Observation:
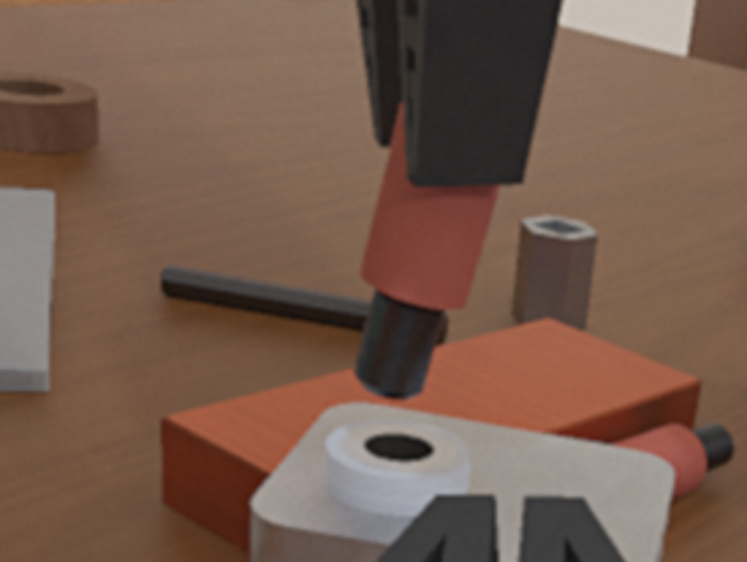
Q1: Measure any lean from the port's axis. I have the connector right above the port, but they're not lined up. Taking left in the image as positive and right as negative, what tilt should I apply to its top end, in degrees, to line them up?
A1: 11°
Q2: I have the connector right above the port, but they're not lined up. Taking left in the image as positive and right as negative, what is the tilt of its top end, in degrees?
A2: -11°
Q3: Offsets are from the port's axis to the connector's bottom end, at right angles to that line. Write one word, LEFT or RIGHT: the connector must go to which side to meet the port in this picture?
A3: RIGHT
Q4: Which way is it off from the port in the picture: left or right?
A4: Left
